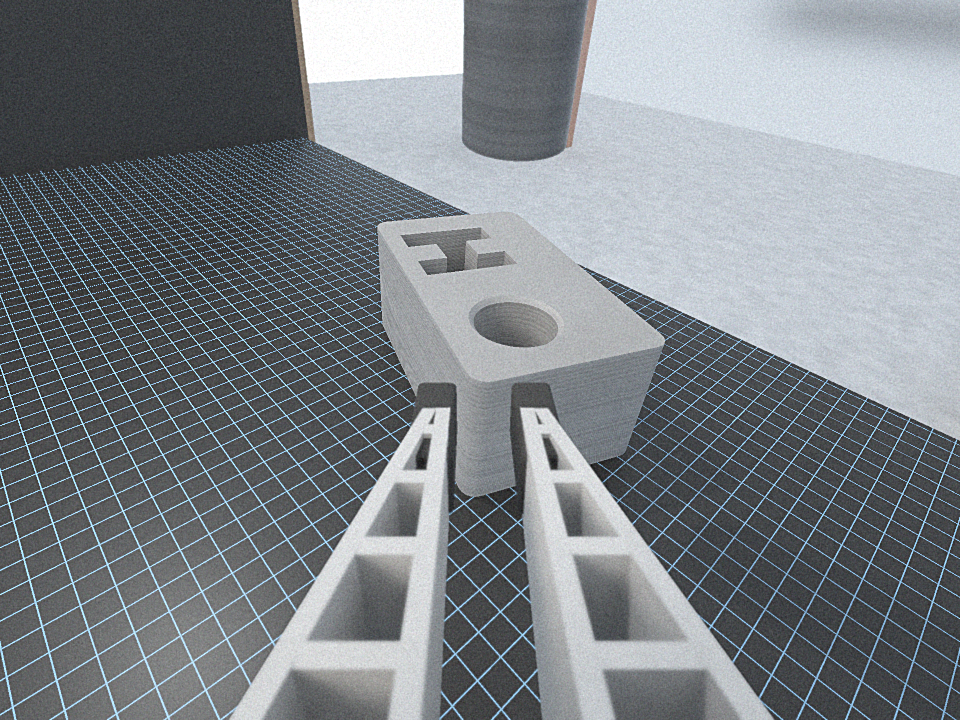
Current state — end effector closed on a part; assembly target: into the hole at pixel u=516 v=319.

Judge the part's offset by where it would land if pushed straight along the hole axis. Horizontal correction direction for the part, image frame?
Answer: right
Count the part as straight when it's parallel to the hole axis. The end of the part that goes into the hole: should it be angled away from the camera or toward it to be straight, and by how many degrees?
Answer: Toward the camera, 7°
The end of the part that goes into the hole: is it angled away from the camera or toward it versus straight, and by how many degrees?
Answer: Away from the camera, 7°
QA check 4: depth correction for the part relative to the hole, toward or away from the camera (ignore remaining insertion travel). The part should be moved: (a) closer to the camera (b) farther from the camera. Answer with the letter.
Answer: b
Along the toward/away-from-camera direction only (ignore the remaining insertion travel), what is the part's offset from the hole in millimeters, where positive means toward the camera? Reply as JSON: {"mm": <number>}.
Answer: {"mm": 23}
